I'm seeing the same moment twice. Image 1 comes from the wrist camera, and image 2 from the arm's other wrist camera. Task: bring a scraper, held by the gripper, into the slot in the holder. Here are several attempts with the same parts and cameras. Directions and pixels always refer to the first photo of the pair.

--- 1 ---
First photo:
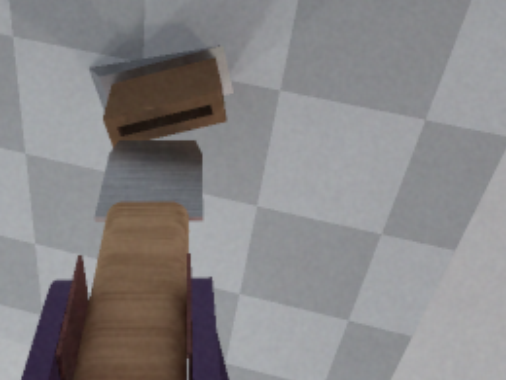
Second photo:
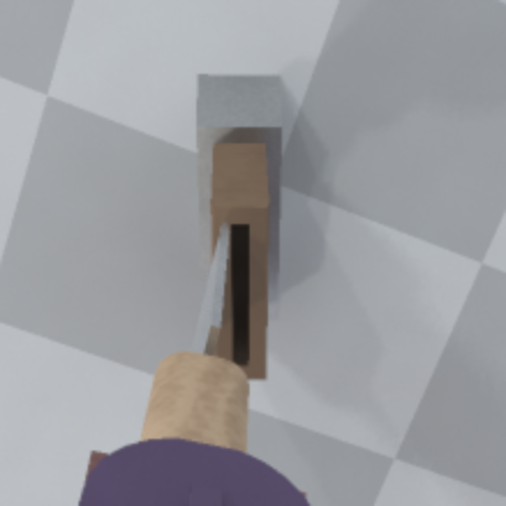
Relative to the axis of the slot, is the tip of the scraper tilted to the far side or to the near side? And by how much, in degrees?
Near side, 2°
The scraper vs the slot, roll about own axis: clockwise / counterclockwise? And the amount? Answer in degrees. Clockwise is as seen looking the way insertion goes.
Clockwise, 14°
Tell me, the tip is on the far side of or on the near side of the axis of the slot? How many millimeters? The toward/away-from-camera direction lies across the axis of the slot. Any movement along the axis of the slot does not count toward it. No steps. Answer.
Far side, 5.9 mm
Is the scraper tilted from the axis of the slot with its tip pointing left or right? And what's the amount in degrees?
Right, 1°

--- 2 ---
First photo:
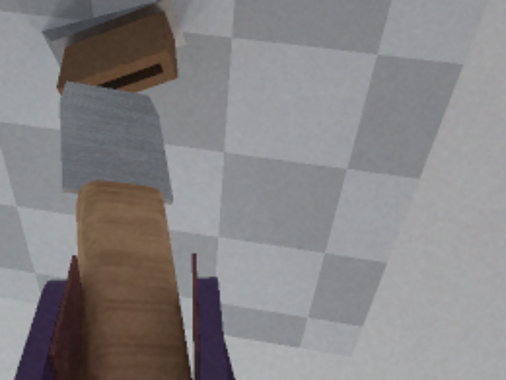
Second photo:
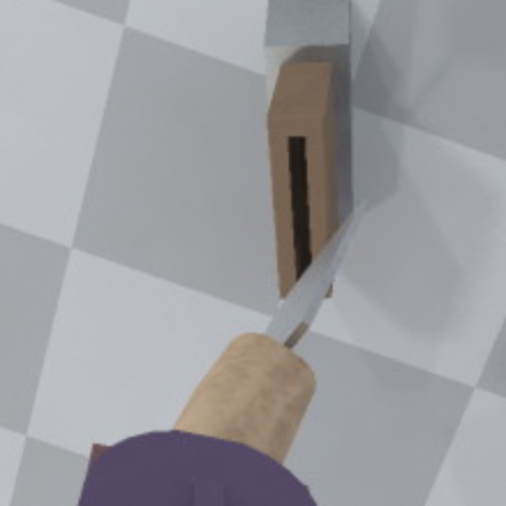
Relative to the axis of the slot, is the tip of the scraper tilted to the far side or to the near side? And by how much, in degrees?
Near side, 9°
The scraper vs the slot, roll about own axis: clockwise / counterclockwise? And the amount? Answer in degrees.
Clockwise, 36°
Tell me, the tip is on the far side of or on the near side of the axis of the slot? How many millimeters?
Near side, 4.5 mm
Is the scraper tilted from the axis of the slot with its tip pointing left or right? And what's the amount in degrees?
Left, 6°

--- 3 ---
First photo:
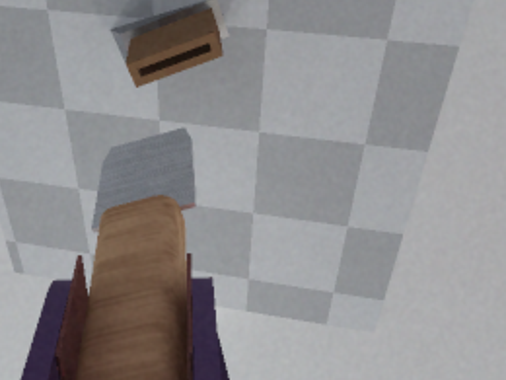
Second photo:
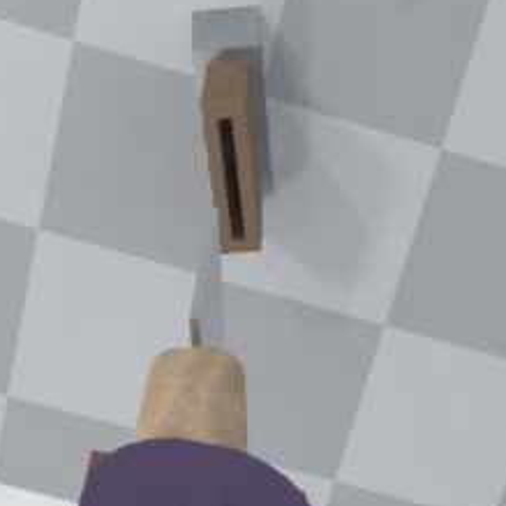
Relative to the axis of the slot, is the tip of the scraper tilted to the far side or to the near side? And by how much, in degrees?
Near side, 2°
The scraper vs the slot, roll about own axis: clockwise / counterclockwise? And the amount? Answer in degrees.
Clockwise, 4°
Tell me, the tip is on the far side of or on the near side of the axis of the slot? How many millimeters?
Far side, 2.8 mm
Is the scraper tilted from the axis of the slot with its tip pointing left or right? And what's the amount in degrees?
Left, 1°
